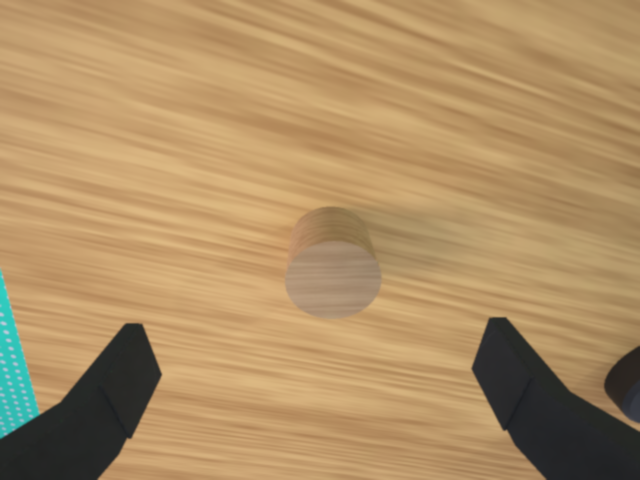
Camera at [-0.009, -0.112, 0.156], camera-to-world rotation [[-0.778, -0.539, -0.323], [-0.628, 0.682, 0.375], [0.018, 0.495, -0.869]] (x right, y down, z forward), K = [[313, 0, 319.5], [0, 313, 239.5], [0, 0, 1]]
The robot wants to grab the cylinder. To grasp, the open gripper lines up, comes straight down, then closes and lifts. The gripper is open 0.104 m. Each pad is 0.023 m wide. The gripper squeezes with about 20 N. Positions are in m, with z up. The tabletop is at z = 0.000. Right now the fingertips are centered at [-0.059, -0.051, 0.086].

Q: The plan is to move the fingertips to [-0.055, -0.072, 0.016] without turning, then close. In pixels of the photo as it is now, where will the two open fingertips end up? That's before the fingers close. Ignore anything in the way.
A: [228, 206] and [442, 203]

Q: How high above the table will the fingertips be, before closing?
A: 0.016 m

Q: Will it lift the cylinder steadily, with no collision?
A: No

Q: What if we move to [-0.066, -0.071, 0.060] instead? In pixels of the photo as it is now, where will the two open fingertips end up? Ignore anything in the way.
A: [225, 271] and [502, 267]

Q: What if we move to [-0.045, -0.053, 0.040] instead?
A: [172, 248] and [414, 244]
